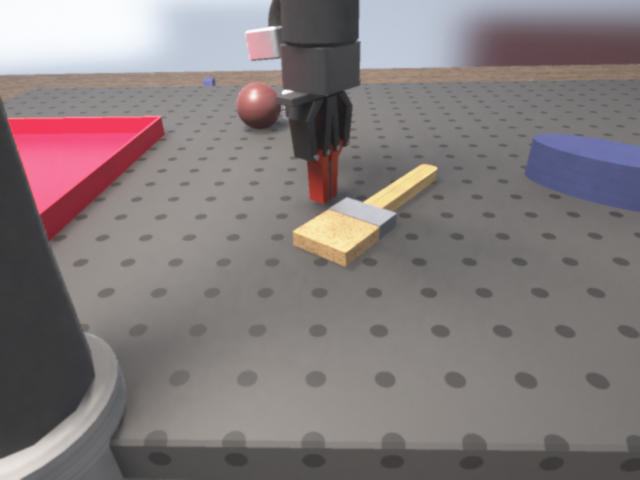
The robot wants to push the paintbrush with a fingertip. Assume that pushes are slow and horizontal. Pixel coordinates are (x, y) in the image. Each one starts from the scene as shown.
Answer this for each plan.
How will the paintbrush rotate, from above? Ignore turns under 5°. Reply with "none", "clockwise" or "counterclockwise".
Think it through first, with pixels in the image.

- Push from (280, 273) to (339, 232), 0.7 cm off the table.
Center of mass: (370, 211)
The line of the push goes through the center of mass.
That leaves almost no lever to turn it.
Answer: none

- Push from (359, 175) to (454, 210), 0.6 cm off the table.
Center of mass: (370, 211)
Looking along the push, its line passes 5.2 cm left of the center of mass.
Pushing on the left turns it clockwise.
Answer: clockwise

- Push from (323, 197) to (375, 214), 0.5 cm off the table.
Center of mass: (370, 211)
The line of the push goes through the center of mass.
That leaves almost no lever to turn it.
Answer: none
